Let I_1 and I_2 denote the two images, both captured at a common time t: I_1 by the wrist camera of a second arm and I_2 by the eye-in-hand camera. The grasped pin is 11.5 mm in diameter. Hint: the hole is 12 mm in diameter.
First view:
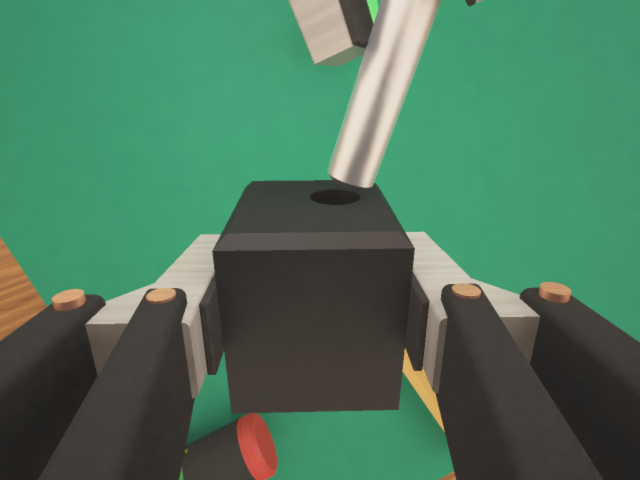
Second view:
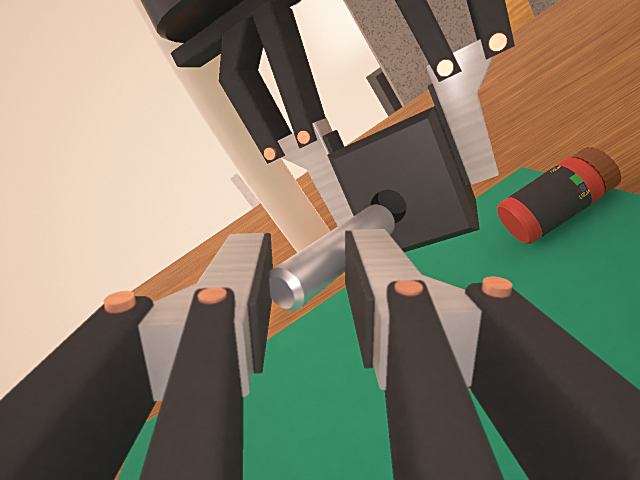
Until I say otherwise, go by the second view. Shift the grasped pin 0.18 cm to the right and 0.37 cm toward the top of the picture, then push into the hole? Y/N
No. Tilt the grasped pin's tail end 16 degrees to the right and 5 degrees toward the top of the picture, pivoting on its tip. Then make that move, and push it straight in.
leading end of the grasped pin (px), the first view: (348, 183)
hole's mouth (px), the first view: (335, 196)
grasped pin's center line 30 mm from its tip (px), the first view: (393, 52)
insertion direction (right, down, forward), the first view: [0.00, 0.92, 0.38]
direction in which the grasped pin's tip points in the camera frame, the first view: [-0.29, 0.87, 0.40]
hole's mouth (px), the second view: (388, 207)
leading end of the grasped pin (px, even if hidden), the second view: (380, 219)
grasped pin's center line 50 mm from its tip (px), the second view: (283, 290)
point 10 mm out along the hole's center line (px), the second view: (382, 215)
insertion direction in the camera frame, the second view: [0.33, -0.31, 0.89]
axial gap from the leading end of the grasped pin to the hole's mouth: 0.25 cm
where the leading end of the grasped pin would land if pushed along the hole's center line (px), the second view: (382, 217)
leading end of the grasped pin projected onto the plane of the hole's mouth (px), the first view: (347, 193)
